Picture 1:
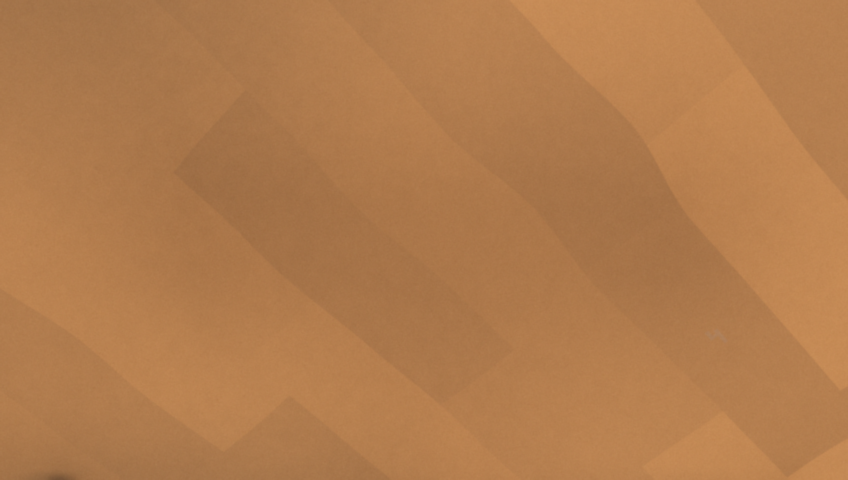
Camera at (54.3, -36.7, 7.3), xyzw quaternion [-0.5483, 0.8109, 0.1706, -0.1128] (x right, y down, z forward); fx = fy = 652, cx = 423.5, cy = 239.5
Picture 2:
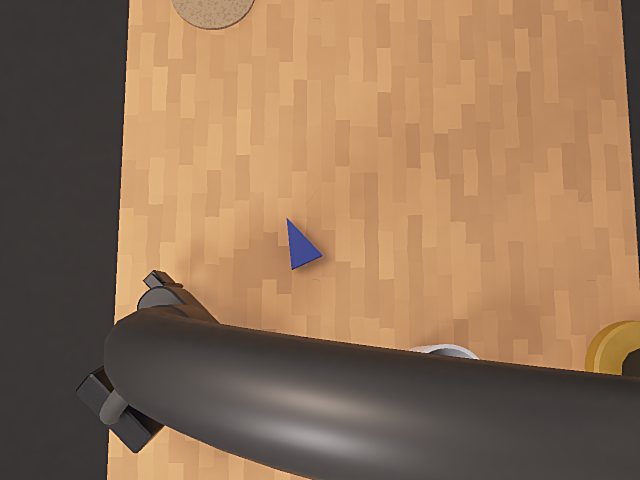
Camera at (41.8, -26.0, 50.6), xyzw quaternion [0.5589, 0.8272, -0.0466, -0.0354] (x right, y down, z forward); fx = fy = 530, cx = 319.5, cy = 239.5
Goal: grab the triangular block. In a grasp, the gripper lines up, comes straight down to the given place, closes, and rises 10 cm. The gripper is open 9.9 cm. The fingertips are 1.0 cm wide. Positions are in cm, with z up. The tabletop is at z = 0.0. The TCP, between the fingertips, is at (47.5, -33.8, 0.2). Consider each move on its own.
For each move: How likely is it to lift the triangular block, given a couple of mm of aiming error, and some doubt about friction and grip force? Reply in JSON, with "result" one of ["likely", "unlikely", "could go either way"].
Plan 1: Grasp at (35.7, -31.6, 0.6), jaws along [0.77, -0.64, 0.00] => {"result": "likely"}
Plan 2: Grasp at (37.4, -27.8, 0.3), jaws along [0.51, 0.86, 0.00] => {"result": "likely"}
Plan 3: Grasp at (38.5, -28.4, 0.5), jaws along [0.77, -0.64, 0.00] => {"result": "likely"}
